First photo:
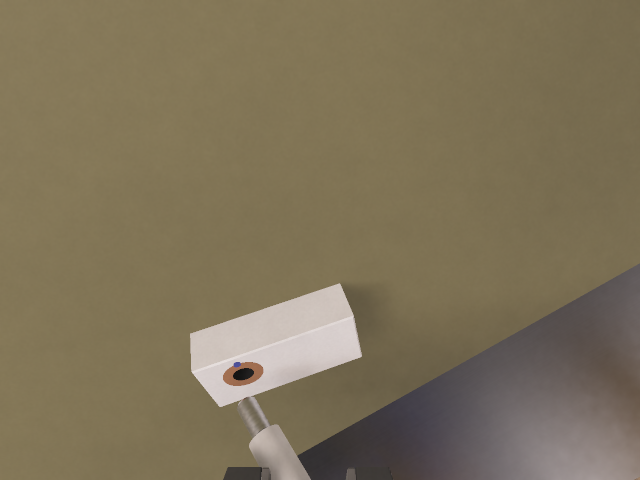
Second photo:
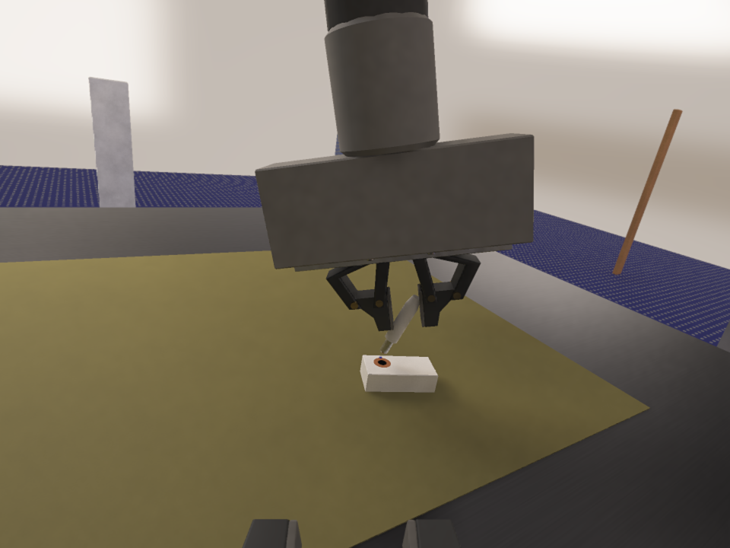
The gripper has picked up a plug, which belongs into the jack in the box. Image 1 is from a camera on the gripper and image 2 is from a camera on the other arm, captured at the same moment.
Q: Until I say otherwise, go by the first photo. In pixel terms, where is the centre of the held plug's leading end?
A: [244, 401]
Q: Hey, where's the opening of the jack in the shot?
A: [243, 374]
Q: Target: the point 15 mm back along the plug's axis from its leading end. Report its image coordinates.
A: [272, 450]
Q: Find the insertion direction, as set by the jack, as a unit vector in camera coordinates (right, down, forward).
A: [-0.27, -0.62, 0.74]
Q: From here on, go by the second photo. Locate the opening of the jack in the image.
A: [382, 362]
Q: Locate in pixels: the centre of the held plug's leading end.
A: [383, 351]
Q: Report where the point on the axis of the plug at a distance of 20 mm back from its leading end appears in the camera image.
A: [397, 328]
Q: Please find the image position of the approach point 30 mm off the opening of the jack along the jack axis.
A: [389, 322]
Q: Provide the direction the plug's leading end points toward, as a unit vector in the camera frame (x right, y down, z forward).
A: [-0.45, 0.82, 0.36]
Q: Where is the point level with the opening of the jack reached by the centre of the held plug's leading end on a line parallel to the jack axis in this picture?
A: [381, 362]
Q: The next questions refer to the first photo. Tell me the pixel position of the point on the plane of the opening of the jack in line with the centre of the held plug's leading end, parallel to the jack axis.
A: [241, 374]
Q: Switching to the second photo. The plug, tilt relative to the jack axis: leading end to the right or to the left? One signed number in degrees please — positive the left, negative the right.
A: 19
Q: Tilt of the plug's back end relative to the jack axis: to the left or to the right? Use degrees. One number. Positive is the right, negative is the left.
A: 19
